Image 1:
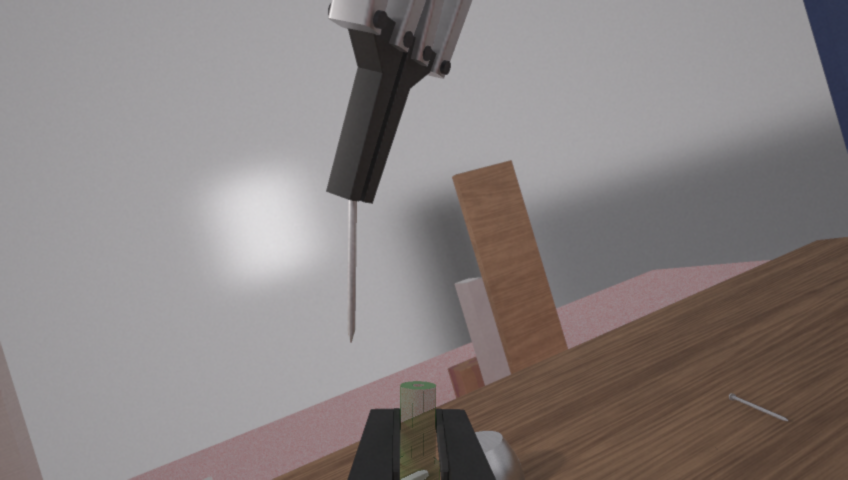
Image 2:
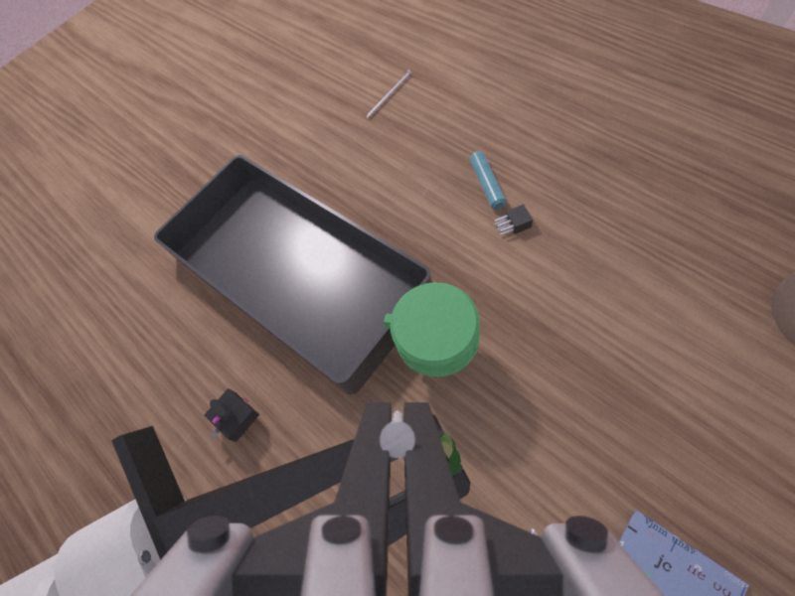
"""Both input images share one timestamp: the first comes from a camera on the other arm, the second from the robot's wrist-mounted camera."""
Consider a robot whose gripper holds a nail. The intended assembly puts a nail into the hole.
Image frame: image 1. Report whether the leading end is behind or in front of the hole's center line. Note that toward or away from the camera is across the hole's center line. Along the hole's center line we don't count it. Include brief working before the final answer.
Leading end at (351, 342), hole at (418, 385)
Gap along the axis ≈ 14.3 mm
Pushed straight in, it lands at (350, 389)
Its miss has a component of 4.3 px toward the viewer
Scale that way ≈ 0.76 px/mm
Offset = 4.3 / 0.76 = 5.7 mm
So: in front

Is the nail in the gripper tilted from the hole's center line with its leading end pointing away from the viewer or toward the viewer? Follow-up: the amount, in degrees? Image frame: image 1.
0 degrees
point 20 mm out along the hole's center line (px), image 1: (418, 322)
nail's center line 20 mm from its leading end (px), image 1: (351, 277)
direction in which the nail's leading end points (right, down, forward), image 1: [-0.01, 1.00, -0.01]
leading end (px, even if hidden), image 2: (397, 414)
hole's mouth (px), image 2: (443, 460)
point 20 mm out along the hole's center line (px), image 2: (450, 471)
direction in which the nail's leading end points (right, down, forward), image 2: [0.00, 0.18, 0.98]
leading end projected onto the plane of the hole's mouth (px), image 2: (397, 411)

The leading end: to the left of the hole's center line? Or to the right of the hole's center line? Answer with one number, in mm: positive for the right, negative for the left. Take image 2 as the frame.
-15.3

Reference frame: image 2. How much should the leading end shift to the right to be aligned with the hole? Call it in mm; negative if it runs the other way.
15.3
